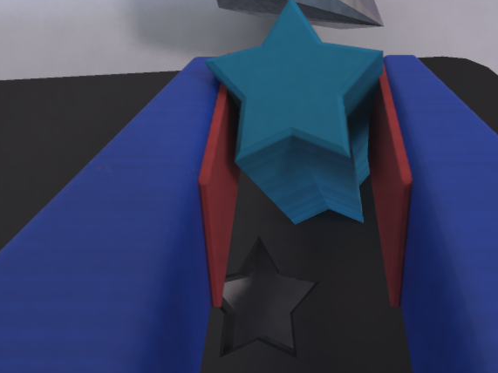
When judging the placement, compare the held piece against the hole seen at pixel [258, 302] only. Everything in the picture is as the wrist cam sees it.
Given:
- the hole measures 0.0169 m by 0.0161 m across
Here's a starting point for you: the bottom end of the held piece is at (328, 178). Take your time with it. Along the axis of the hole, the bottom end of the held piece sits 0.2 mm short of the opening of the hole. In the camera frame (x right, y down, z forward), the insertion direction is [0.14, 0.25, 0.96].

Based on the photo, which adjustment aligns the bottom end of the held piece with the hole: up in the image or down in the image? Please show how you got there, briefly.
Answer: Tip at (328, 178), hole at (258, 302)
Gap along the axis ≈ 0.2 mm
Pushed straight in, it lands at (328, 178)
Its miss has a component of 122.4 px up in the image
Scale that way ≈ 6.71 px/mm
Offset = 122.4 / 6.71 = 18.2 mm
Answer: down
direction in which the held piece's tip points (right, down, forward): [0.14, 0.25, 0.96]
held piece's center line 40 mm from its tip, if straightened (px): (292, 94)
